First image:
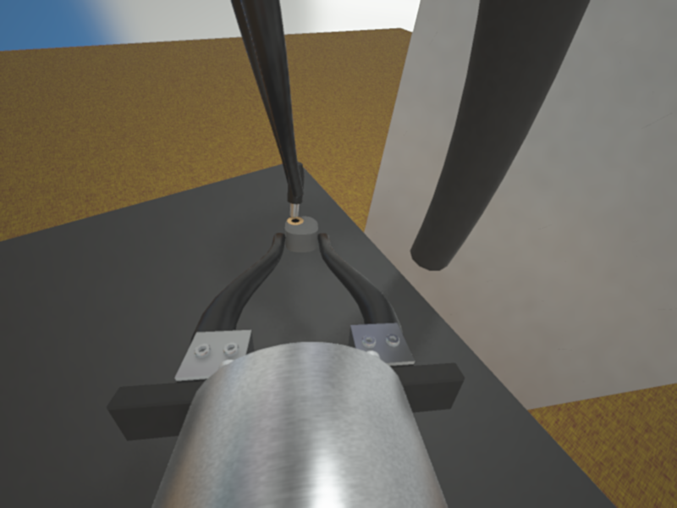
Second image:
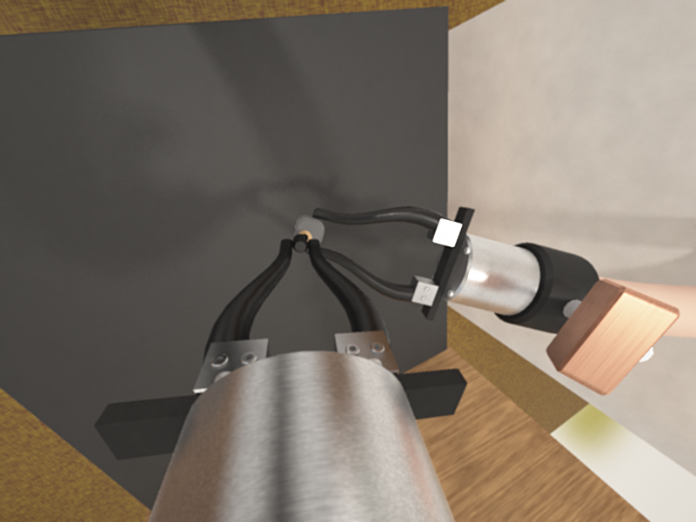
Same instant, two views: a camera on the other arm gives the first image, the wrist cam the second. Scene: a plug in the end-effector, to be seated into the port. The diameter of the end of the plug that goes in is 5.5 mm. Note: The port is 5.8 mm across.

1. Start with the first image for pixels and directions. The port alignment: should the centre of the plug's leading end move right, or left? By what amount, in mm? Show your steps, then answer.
Tip at [293, 216], port at [295, 220]
Gap along the axis ≈ 1.7 mm
Pushed straight in, it lands at [294, 218]
Its miss has a component of 1.3 px left
Scale that way ≈ 1.52 px/mm
Offset = 1.3 / 1.52 = 0.9 mm
=> Right, 0.9 mm

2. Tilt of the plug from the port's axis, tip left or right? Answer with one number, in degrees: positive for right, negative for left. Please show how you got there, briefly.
Tip at [293, 216]
10 mm back along its center line: [294, 202]
If it were straight, that would be at [293, 202]
The difference has a component of 1.2 px right
At about 1.58 px/mm, that's 1.2 / 1.58 = 0.8 mm
Its rear end leans asin(0.8 / 10) = 5° that way, so its tip points left
=> -5

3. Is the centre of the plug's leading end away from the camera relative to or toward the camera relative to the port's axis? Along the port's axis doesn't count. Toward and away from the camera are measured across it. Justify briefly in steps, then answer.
The first image: tip at [293, 216], port at [295, 220]
The second image: tip at [300, 238], port at [304, 237]
Let g be the gap along the axis, d the offset away from the first image's camera, and s the offset to the right in the first image
s ≈ -0.8 mm
In the first image it looks 3.0 mm out along the axis: 0.86 g + 0.5 d = 3.0
In the second image it looks -3.2 mm across the axis (right is positive): -0.96 d + 0.27 s = -3.2
Solving: g = 1.7 mm, d = 3.1 mm
=> Away
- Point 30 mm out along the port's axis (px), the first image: [294, 176]
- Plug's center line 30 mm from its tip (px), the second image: [300, 245]
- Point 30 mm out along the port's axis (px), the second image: [305, 248]
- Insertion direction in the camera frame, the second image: [-0.17, -0.29, 0.94]
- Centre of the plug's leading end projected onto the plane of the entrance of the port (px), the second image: [300, 238]
